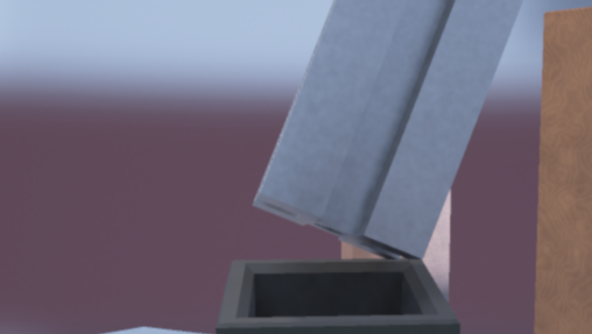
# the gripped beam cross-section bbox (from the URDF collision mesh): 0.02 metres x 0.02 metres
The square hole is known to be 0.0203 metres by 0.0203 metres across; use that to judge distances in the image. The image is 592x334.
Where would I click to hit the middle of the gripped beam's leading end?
(330, 229)
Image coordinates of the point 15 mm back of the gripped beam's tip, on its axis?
(374, 119)
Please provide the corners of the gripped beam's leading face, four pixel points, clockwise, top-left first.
(260, 193), (423, 259), (387, 259), (252, 205)
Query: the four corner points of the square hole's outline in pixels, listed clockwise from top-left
(253, 265), (402, 263), (426, 311), (246, 314)
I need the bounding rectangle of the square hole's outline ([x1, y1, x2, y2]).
[246, 263, 426, 314]
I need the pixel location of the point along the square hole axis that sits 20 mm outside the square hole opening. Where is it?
(332, 123)
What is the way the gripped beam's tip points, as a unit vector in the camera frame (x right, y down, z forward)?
[-0.36, 0.93, -0.03]
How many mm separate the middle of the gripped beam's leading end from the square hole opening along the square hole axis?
6.6 mm
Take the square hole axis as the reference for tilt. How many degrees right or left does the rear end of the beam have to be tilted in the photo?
21° left.
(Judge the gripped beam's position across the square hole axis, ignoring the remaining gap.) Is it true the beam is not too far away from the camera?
No
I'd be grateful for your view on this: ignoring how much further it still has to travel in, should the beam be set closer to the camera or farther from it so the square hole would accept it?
closer
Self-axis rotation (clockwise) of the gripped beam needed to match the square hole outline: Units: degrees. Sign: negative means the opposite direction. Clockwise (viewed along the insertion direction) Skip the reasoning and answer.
2
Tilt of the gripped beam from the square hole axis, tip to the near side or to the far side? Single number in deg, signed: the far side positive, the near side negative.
-18
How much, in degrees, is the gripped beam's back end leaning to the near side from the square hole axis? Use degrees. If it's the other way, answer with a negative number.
-18
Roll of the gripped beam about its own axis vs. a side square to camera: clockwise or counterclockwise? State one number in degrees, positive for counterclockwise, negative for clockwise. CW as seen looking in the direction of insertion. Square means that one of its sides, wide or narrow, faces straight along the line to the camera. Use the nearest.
7
